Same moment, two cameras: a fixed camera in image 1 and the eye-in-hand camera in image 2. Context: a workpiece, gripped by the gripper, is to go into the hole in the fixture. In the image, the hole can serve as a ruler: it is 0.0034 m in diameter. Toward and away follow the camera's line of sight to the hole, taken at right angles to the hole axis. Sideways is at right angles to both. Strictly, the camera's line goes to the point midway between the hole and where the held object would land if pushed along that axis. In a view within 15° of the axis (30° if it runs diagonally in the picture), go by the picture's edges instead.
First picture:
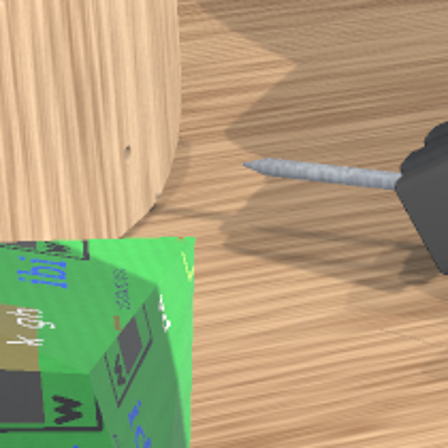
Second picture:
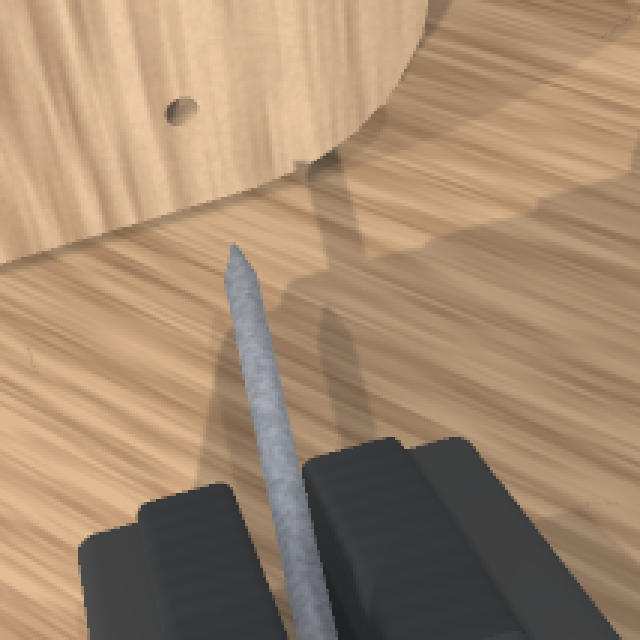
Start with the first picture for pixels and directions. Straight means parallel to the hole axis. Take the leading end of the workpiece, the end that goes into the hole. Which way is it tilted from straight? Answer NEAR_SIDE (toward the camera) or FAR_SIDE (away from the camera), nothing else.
FAR_SIDE
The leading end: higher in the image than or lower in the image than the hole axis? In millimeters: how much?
0.2 mm higher
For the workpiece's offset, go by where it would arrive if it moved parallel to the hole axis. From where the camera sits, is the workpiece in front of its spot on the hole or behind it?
behind
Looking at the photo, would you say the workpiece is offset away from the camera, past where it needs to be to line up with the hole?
Yes
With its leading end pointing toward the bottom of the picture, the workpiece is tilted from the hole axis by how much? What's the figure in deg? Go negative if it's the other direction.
-2
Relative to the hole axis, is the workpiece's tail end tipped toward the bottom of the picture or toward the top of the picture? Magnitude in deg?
2 degrees down
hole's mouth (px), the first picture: (127, 155)
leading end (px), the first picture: (242, 164)
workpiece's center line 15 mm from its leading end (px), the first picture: (325, 173)
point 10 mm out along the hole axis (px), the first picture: (184, 160)
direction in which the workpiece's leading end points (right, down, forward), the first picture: [-0.97, -0.11, 0.22]
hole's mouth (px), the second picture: (182, 111)
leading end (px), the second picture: (233, 245)
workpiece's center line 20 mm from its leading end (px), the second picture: (268, 407)
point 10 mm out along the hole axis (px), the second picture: (203, 176)
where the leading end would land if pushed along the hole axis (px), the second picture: (188, 109)
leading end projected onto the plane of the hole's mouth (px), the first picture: (129, 154)
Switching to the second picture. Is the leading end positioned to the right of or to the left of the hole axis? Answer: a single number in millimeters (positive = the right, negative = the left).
0.6
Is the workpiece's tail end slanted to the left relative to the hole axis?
yes
